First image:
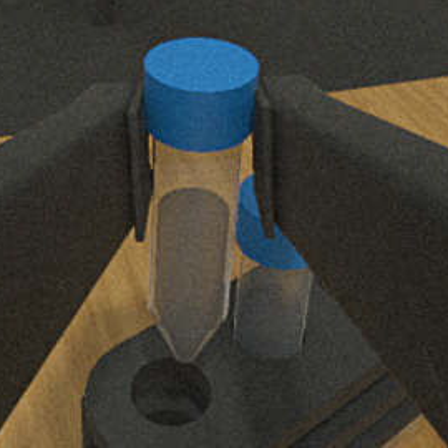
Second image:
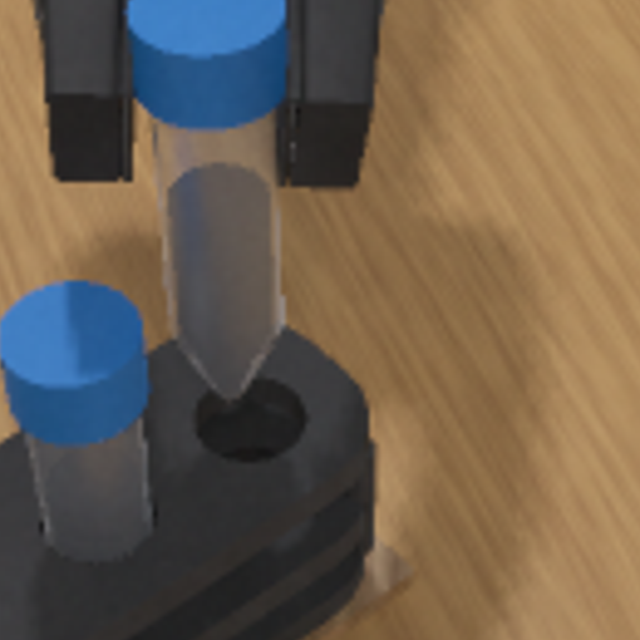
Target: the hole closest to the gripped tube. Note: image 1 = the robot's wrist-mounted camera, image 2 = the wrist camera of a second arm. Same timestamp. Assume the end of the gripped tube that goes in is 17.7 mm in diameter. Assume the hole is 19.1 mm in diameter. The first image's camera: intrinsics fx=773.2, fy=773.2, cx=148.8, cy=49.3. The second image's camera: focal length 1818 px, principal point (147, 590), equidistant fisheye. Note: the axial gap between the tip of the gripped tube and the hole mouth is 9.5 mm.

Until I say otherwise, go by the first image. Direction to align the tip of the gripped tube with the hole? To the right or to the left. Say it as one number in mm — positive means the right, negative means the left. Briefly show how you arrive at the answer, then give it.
Tip at (184, 355), hole at (170, 390)
Gap along the axis ≈ 9.5 mm
Pushed straight in, it lands at (183, 383)
Its miss has a component of 12.2 px to the right
Scale that way ≈ 4.25 px/mm
Offset = 12.2 / 4.25 = 2.9 mm
Answer: -2.9
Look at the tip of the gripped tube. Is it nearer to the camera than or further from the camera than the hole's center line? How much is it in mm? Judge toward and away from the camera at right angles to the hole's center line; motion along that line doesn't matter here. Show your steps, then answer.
The first image: tip at (184, 355), hole at (170, 390)
The second image: tip at (230, 390), hole at (249, 418)
Let g be the gap along the axis, d the offset away from the first image's camera, and s the offset to the right in the first image
s ≈ 2.9 mm
In the first image it looks 7.6 mm out along the axis: 0.63 g + 0.77 d - 0.01 s = 7.6
In the second image it looks 4.7 mm out along the axis: 0.66 g - 0.75 d + 0.05 s = 4.7
Solving: g = 9.4 mm, d = 2.2 mm
Answer: Further, 2.2 mm
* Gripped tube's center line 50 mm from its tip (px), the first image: (194, 179)
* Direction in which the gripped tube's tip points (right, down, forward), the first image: [-0.02, 0.89, 0.45]
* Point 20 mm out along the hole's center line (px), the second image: (245, 335)
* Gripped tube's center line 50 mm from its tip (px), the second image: (215, 157)
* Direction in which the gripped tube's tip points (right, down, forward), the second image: [0.07, 0.58, 0.81]
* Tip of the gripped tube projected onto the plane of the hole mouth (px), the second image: (232, 427)
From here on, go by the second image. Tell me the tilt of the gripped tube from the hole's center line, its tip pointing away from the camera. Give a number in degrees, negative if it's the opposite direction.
0
